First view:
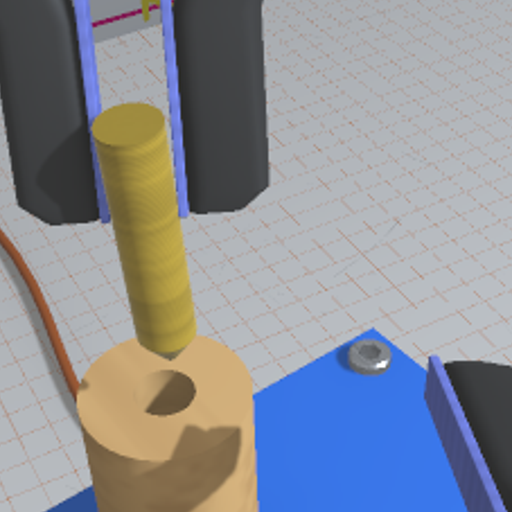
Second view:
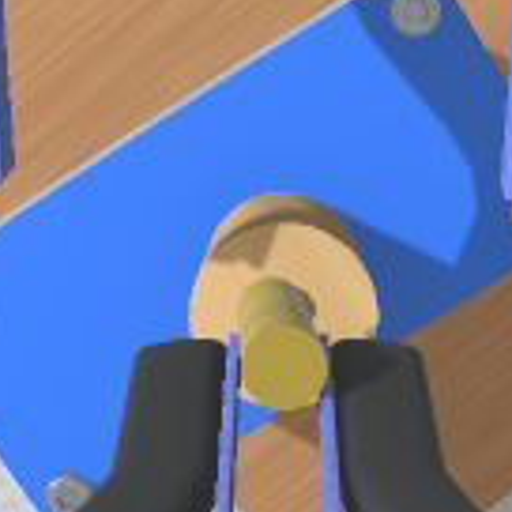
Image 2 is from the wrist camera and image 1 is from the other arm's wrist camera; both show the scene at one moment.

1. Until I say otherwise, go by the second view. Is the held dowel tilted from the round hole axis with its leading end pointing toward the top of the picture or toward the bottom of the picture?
down
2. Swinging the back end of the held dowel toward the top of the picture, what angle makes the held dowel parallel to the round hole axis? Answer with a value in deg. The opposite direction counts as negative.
-3
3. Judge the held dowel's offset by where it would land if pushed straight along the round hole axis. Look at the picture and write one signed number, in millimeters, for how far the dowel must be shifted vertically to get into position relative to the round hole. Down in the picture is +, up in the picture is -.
+3 mm
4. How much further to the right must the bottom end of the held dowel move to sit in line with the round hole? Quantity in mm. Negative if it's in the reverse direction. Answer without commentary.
1
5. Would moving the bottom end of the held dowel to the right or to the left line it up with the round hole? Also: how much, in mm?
1 mm right
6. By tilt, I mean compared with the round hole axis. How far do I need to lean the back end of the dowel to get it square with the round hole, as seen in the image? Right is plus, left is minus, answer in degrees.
-3°
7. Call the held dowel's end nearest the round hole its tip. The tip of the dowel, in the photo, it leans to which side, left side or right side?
left
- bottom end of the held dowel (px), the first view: [171, 355]
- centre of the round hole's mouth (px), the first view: [164, 392]
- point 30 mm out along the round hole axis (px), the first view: [136, 172]
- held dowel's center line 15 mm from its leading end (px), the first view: [151, 248]
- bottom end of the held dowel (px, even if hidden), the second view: [269, 303]
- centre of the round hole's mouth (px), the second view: [283, 316]
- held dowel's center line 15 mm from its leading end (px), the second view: [275, 332]
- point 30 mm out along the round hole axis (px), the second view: [285, 397]
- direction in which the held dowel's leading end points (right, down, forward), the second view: [-0.04, -0.14, 0.99]
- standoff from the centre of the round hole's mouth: 9 mm
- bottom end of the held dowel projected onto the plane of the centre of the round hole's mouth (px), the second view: [269, 286]
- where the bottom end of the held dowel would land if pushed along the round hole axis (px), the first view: [177, 413]
